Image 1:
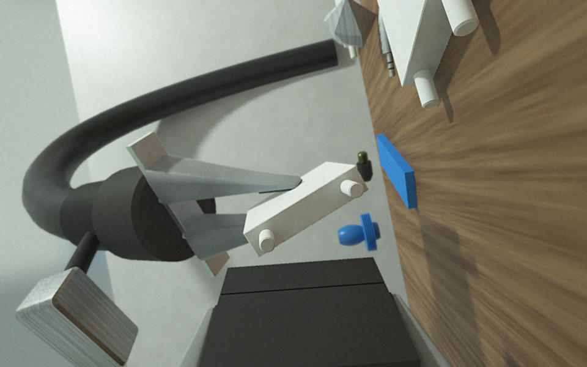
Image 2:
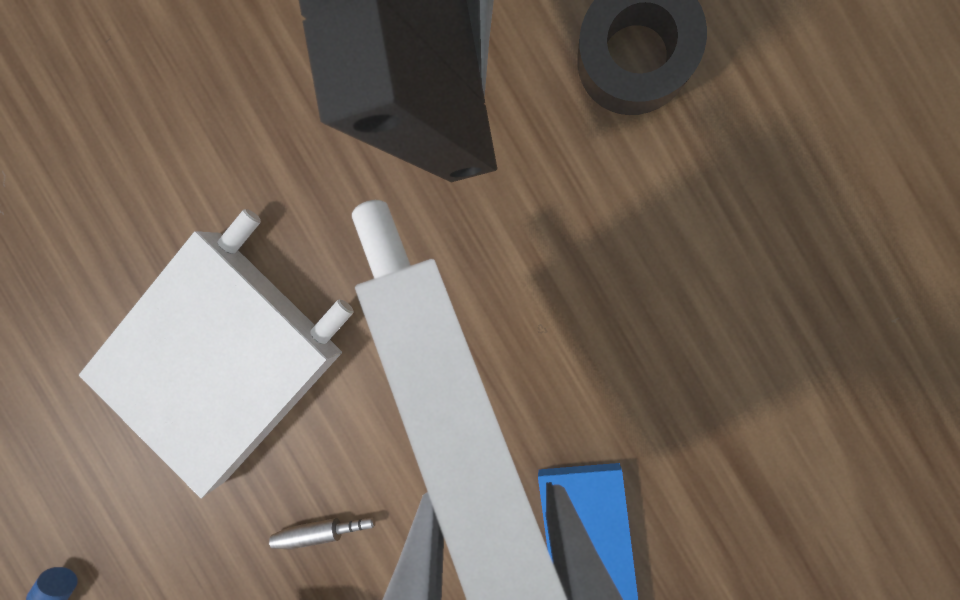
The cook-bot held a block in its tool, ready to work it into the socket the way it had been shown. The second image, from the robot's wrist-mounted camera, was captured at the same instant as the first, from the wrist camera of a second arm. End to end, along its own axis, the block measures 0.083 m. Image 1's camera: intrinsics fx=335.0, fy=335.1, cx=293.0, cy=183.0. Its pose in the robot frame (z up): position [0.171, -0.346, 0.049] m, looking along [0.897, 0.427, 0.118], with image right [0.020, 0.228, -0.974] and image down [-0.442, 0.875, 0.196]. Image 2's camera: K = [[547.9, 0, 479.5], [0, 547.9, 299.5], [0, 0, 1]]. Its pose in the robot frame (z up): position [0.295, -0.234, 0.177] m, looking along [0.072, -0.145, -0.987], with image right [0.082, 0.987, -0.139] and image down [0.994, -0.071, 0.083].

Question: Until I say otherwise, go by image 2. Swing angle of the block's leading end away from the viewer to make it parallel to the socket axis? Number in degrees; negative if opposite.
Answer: -11

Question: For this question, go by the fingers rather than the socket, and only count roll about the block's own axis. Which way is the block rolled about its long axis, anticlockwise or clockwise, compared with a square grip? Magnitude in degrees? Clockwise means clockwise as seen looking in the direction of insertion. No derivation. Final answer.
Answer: 6 degrees clockwise

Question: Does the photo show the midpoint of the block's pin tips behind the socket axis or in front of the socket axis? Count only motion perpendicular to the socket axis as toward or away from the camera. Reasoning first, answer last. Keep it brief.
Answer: Image 2: leading end at (379,245), socket at (429,152)
Image 1: leading end at (312,217), socket at (301,275)
Let g be the gap along the axis, d the offset away from image 2's camera, and s the offset to the right in image 2
s ≈ -13.7 mm
In image 2 it looks 17.5 mm out along the axis: 0.96 g + 0.28 d + 0.02 s = 17.5
In image 1 it looks 6.3 mm across the axis (right is positive): 0.92 d + 0.4 s = 6.3
Solving: g = 14.8 mm, d = 12.8 mm
So: Behind

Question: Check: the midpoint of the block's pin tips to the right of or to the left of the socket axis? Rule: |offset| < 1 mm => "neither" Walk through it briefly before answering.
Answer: Leading end at (379,245), socket at (429,152)
Gap along the axis ≈ 14.8 mm
Pushed straight in, it lands at (367,179)
Its miss has a component of 65.8 px to the left
Scale that way ≈ 4.82 px/mm
Offset = 65.8 / 4.82 = 13.7 mm
So: Left

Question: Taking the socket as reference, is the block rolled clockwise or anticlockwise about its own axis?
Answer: Clockwise

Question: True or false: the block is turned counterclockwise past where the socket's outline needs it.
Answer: False

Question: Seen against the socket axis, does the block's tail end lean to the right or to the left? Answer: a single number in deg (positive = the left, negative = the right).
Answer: -10
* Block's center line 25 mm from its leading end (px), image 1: (304,208)
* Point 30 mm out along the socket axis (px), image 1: (298,238)
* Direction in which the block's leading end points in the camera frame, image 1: [0.10, 0.09, -0.99]
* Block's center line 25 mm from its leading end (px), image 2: (419,352)
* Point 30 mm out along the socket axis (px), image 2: (456,301)
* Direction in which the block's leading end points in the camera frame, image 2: [-0.37, -0.91, 0.18]
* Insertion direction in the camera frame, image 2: [-0.18, -0.98, 0.01]
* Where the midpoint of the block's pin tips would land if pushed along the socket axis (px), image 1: (315,234)

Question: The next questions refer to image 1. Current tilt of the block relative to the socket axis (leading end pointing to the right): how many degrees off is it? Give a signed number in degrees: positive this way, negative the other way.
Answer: 6

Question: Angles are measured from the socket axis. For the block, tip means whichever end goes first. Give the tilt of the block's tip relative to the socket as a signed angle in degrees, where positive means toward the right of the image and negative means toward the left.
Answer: +6°

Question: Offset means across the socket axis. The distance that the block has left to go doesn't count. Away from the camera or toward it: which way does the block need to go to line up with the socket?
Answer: away
